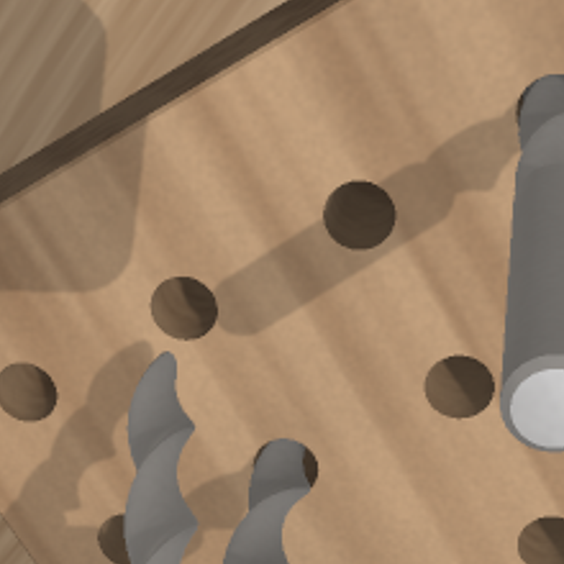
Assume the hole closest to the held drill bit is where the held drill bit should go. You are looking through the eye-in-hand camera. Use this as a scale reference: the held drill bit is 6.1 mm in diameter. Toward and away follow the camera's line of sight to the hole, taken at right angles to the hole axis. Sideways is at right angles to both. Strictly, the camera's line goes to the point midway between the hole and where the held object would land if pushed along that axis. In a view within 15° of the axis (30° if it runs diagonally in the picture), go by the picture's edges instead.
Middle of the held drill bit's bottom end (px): (161, 379)
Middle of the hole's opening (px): (183, 308)
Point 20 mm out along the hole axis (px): (139, 395)
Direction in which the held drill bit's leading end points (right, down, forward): [0.00, -0.56, 0.83]
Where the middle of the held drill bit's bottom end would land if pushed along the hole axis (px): (180, 340)

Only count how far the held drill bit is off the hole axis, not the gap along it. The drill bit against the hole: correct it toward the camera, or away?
toward the camera

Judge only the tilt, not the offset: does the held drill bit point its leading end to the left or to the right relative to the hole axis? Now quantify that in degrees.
Left, 12.5°

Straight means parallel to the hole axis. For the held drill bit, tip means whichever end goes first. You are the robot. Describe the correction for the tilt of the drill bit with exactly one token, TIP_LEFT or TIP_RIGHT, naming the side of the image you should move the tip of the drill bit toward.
TIP_RIGHT
